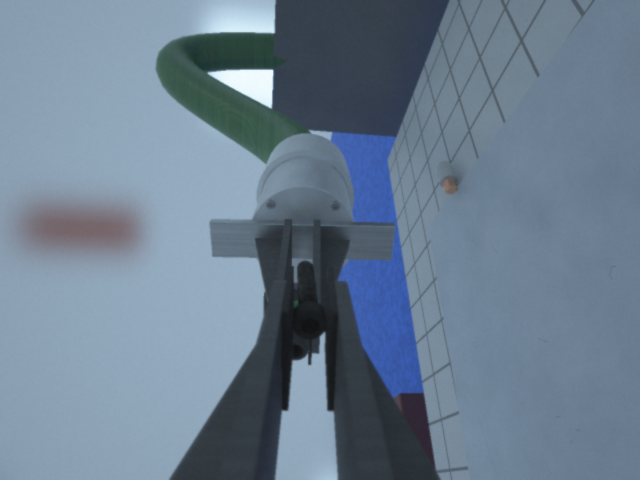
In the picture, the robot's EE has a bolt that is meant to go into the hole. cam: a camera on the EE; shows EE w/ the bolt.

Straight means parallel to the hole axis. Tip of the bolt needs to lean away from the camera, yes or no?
No

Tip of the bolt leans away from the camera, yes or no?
Yes

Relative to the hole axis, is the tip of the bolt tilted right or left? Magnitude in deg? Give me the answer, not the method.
Left, 3.1°

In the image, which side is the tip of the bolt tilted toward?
Left

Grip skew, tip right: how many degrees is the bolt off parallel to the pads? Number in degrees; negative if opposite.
-3.3

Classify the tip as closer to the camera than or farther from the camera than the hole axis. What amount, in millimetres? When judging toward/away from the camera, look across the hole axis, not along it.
Closer, 32.9 mm

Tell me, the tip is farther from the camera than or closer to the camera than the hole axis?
Closer
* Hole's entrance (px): (295, 351)
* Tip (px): (305, 267)
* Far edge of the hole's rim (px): (294, 357)
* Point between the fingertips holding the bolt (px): (309, 308)
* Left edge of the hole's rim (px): (287, 350)
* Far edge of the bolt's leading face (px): (304, 275)
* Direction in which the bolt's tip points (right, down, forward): [-0.07, -0.35, 0.93]
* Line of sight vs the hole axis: 39.8°
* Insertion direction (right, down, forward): [-0.01, -0.42, 0.91]
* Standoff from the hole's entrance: 2.3 mm
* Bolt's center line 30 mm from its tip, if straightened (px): (302, 330)
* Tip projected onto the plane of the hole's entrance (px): (305, 264)
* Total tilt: 5.1°
